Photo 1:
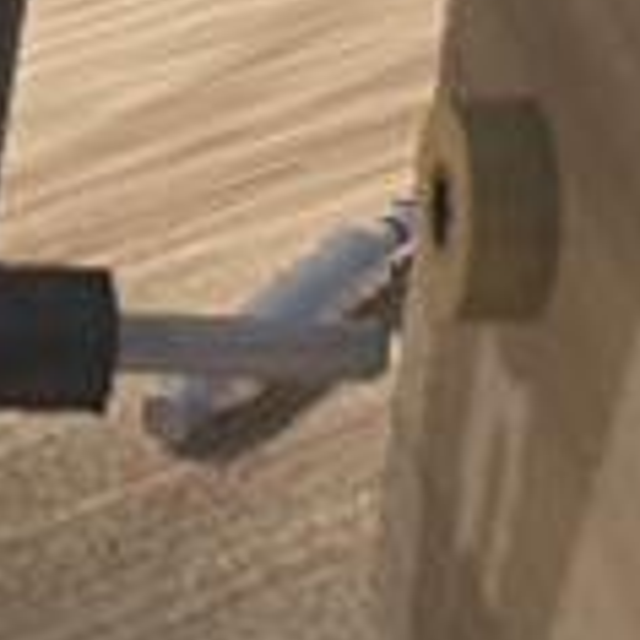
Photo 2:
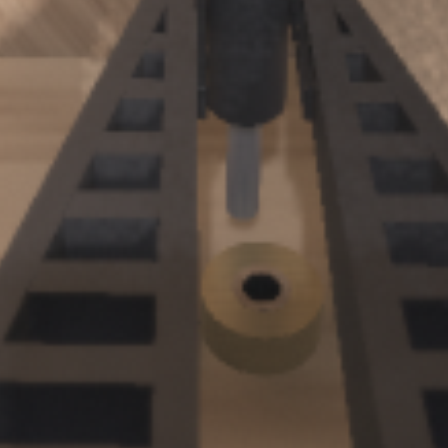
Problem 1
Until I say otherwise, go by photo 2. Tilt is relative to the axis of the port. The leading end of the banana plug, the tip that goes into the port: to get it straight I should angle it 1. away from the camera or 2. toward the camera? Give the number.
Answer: 2
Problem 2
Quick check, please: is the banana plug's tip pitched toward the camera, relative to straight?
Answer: No
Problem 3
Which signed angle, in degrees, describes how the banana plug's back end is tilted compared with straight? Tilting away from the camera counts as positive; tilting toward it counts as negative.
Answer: -4°
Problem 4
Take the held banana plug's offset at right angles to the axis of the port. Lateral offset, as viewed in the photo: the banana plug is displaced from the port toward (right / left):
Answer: Left
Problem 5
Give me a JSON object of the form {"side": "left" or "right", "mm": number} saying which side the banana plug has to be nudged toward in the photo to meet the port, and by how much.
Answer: {"side": "right", "mm": 2.5}
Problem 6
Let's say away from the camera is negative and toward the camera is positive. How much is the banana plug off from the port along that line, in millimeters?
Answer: -8.8 mm
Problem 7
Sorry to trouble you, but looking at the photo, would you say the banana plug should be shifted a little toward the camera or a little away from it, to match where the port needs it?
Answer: toward
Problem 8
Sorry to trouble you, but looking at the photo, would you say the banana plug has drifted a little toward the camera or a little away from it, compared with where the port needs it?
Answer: away
